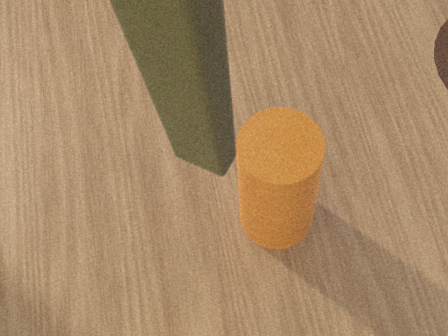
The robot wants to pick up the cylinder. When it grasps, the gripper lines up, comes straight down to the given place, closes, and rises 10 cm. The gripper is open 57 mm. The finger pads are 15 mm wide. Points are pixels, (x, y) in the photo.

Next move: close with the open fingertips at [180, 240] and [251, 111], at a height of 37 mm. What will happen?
A finger catches its edge, and pushes it aside.
